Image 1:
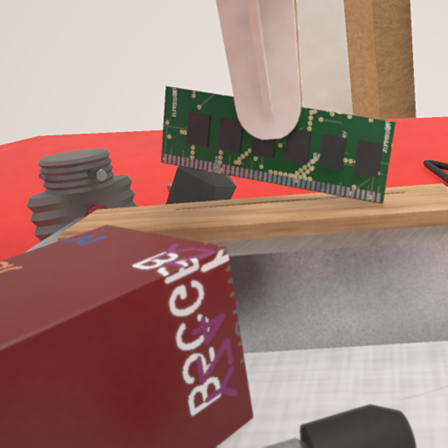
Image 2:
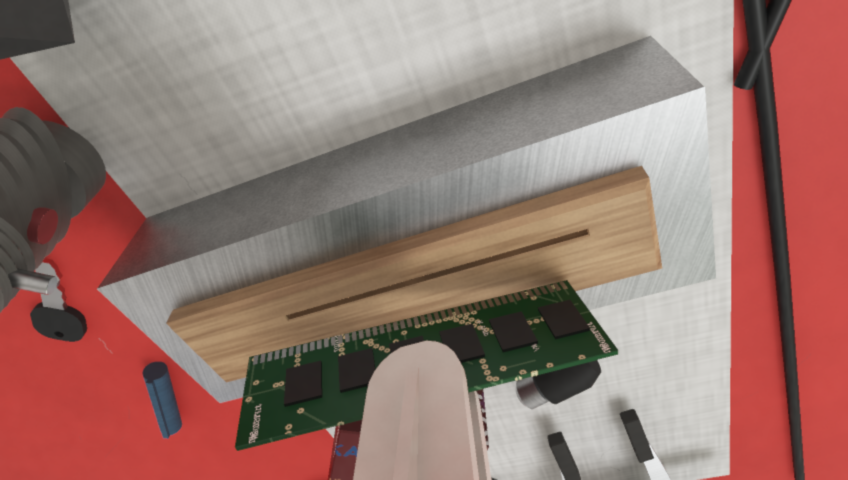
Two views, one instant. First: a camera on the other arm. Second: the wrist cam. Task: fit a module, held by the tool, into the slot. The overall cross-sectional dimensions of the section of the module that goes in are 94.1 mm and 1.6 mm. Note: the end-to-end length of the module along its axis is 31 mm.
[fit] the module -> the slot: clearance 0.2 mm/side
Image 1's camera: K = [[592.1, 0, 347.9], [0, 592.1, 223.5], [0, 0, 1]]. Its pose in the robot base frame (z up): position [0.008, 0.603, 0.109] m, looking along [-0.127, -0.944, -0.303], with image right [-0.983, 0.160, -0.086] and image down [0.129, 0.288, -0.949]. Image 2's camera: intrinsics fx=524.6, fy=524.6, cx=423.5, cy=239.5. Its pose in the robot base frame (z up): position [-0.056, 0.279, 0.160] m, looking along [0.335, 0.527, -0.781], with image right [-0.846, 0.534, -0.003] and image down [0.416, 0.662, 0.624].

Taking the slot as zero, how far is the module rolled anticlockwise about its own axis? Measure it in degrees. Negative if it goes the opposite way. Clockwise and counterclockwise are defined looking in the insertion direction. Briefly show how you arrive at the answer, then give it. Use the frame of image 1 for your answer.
Across its leading end, its midline runs from (166, 163) to (376, 202)
Matched to the slot, that would run from (155, 166) to (379, 198)
So it's rolled about 13° clockwise
So: -13
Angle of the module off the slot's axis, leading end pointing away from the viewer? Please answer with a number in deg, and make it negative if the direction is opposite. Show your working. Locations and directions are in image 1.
Leading end at (267, 182)
10 mm back along its center line: (270, 157)
If it were straight, that would be at (264, 157)
The difference has a component of 0.2 px away from the viewer
At about 0.47 px/mm, that's 0.2 / 0.47 = 0.4 mm
Its back end leans asin(0.4 / 10) = 2° that way, so its leading end points toward the viewer
So: -2
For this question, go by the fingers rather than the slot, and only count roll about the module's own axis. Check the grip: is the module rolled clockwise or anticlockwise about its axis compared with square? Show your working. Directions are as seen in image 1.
Across its leading end, its midline runs from (166, 163) to (376, 202)
Square in the fingers, that would run from (155, 166) to (379, 198)
So it's rolled about 13° clockwise
So: clockwise
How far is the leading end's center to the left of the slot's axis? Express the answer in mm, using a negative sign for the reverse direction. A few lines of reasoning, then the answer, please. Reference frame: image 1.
Leading end at (267, 182), slot at (288, 200)
Gap along the axis ≈ 9.4 mm
Pushed straight in, it lands at (270, 205)
Its miss has a component of 18.6 px to the left
Scale that way ≈ 2.48 px/mm
Offset = 18.6 / 2.48 = 7.5 mm
So: 7.5
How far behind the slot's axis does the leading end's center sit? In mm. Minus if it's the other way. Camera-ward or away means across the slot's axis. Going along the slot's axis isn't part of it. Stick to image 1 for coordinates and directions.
-4.0
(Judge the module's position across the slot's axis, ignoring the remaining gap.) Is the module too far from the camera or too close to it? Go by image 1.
Too close to the camera, by 4.0 mm.
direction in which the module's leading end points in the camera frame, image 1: [-0.14, 0.96, 0.23]
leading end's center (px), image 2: (411, 319)
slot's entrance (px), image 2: (426, 278)
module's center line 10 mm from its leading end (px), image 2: (417, 341)
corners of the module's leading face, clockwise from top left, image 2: (257, 354), (559, 281), (559, 285), (259, 358)
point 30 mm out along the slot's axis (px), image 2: (427, 360)
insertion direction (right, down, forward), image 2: [0.00, -0.62, 0.78]
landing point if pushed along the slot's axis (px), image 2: (412, 296)
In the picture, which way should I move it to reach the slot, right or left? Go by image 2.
right
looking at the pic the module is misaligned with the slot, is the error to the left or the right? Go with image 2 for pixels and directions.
to the left
